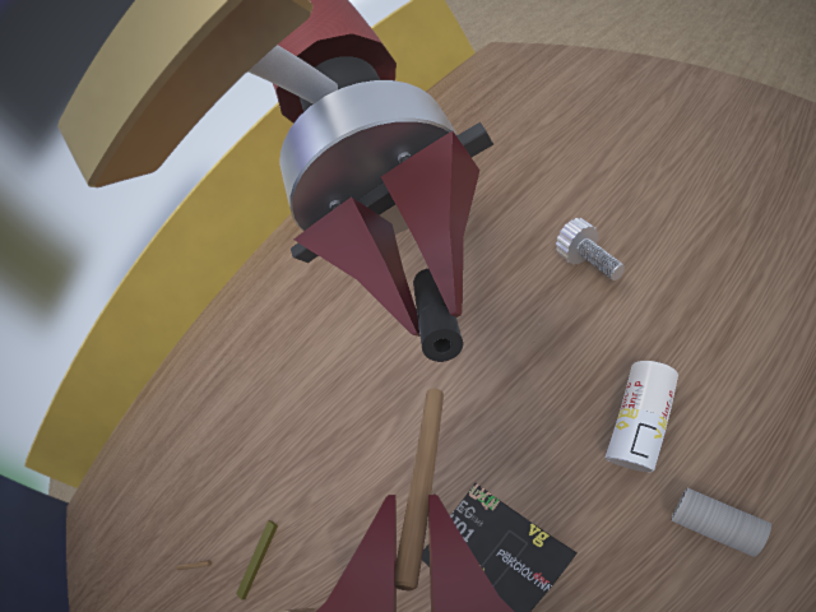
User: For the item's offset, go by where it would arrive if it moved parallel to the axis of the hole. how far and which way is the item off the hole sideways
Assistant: 5.0 mm left
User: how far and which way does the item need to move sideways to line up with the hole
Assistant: 5.0 mm right
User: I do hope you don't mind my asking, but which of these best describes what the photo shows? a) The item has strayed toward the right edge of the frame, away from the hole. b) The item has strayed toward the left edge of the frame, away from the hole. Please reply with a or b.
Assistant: b
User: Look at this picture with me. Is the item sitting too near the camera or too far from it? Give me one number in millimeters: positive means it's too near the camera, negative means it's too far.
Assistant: -8.9 mm
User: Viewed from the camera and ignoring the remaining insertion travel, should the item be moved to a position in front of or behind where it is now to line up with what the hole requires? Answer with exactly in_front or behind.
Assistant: in_front
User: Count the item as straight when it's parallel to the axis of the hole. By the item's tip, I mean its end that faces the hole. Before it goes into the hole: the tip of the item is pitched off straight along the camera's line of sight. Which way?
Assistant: Away from the lens
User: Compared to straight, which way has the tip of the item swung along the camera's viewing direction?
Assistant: Away from the camera
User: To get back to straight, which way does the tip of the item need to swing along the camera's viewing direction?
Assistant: Toward the camera
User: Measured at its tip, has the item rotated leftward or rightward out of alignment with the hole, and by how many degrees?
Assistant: Rightward, 11.6°
